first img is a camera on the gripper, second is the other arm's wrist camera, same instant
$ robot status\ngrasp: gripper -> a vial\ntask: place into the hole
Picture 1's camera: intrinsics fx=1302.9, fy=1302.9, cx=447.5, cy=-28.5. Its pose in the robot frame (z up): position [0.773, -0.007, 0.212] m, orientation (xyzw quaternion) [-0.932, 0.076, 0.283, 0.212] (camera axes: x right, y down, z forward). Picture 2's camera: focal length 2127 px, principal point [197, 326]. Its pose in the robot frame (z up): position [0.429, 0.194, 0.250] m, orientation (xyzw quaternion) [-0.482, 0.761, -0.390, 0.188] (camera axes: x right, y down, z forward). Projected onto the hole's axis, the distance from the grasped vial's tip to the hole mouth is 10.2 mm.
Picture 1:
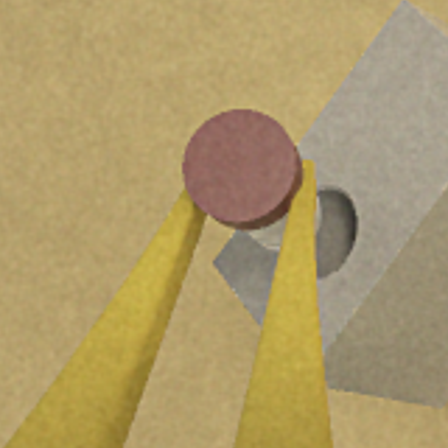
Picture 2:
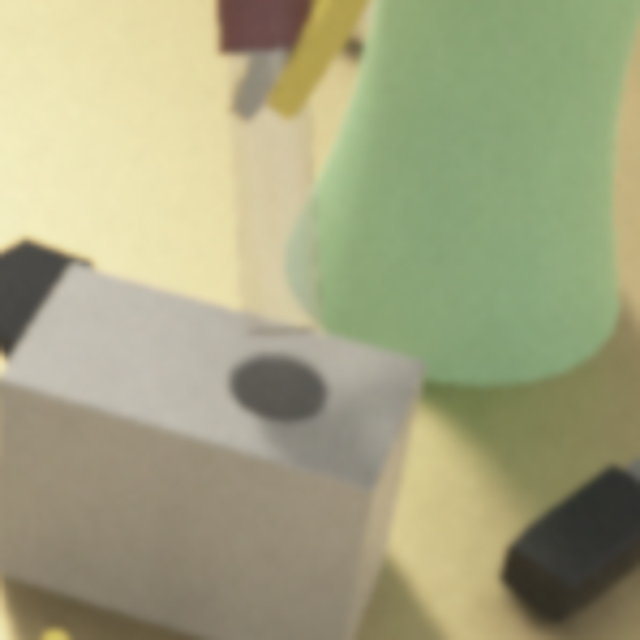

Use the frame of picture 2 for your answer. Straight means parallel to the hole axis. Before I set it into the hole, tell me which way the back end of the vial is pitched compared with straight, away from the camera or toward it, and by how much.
Away from the camera by 33.0°
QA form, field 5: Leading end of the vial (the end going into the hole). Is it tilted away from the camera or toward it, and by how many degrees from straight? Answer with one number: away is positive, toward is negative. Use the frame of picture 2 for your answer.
-33.0°
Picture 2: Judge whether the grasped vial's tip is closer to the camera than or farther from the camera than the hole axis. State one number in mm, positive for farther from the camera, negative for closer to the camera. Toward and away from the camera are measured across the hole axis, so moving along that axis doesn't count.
0.6
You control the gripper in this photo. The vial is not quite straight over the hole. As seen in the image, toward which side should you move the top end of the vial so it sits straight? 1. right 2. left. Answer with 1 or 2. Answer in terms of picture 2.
1
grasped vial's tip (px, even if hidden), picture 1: [286, 215]
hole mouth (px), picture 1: [320, 231]
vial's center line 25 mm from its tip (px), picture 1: [265, 193]
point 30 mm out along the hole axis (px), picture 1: [196, 192]
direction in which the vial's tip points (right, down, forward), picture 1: [0.00, 0.31, 0.95]
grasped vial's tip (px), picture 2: [281, 330]
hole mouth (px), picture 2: [279, 386]
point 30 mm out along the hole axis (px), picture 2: [304, 228]
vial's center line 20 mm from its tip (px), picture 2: [274, 197]
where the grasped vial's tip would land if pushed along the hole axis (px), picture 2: [274, 382]
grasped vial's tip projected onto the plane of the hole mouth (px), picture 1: [325, 228]
